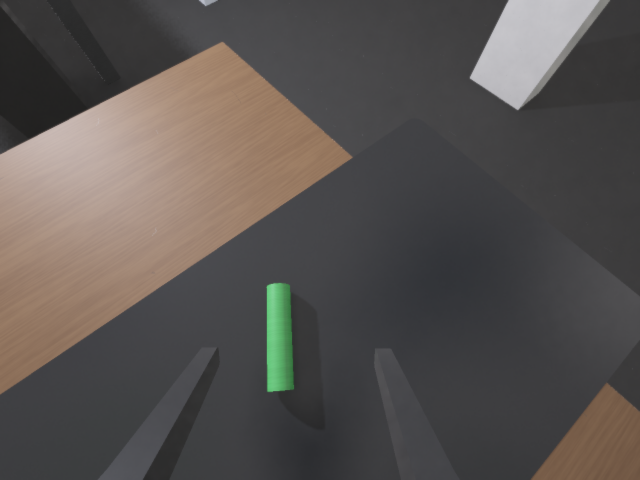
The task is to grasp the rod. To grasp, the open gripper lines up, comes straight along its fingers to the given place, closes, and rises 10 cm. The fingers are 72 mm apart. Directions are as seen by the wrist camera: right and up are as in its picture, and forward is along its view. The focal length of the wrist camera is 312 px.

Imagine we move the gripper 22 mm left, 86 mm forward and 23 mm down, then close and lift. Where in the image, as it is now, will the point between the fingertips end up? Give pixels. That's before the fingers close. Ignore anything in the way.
[275, 343]

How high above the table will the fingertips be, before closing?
11 mm

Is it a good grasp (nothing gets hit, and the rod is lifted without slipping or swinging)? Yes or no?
Yes
